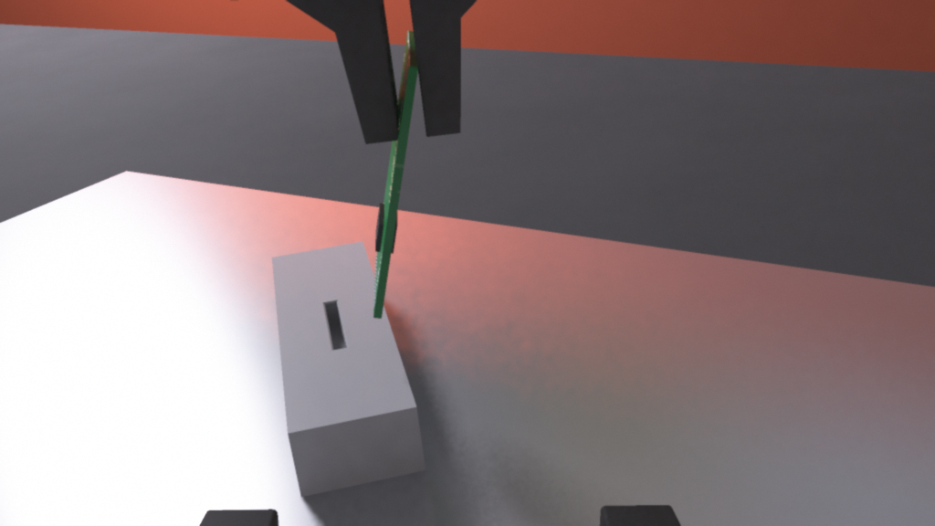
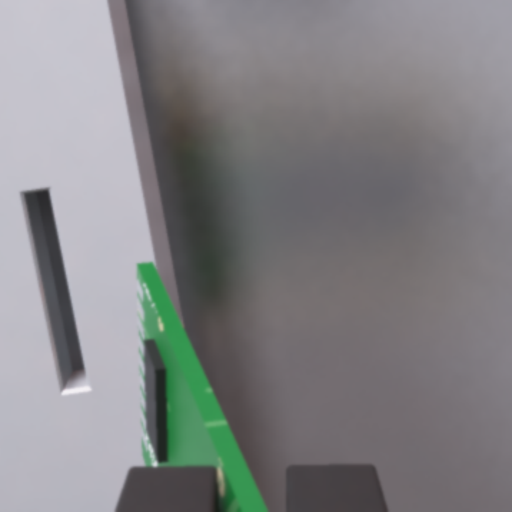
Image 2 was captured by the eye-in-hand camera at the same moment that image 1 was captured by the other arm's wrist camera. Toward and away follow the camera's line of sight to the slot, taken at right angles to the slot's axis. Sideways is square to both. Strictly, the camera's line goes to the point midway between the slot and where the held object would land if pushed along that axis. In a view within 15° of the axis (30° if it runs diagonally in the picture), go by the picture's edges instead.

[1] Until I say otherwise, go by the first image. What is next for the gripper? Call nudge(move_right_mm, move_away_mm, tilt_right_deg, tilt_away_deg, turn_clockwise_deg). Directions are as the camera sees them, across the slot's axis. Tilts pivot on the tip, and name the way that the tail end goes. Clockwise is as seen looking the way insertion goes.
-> nudge(-9.8, 5.5, -14, 8, -9)
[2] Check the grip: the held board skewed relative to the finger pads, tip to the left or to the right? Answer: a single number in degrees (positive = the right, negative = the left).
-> -15
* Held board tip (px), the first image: (378, 290)
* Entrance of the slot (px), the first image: (335, 323)
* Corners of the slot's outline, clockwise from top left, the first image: (324, 302), (336, 300), (346, 346), (333, 349)
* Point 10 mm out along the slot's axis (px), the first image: (327, 280)
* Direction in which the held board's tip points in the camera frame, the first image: [-0.16, 0.86, 0.48]
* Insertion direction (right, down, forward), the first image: [0.10, 0.91, 0.41]
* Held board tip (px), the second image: (147, 359)
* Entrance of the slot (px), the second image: (56, 292)
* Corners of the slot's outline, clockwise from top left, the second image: (23, 194), (48, 190), (88, 387), (63, 391)
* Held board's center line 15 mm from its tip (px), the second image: (174, 433)
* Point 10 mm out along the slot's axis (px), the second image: (38, 323)
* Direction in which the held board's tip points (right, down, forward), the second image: [-0.27, -0.29, 0.92]
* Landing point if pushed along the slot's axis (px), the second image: (155, 331)
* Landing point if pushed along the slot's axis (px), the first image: (383, 327)
